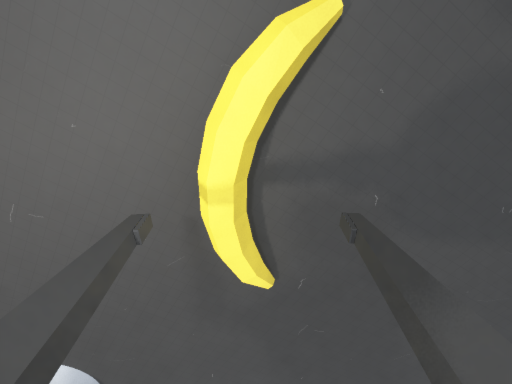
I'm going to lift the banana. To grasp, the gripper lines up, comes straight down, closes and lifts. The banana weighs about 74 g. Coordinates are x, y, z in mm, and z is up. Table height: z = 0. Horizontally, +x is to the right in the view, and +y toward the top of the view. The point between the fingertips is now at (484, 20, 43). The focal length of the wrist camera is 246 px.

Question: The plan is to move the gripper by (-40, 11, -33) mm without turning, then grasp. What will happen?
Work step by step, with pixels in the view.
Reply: Open fingertips: (99, 171) and (256, 171)
Their height above the table: 9 mm
Way in: clear.
The fingers overlap it by 15 mm from their tips.
Width at the pads: 28 mm
Once gripped, the pads press on it head-on.
Weight: about 74 g
Center of mass: (241, 176), 11 mm horizontally from the middle of where it's gripped
The pads can hold that.
Answer: It's held firmly, and lifts cleanly.
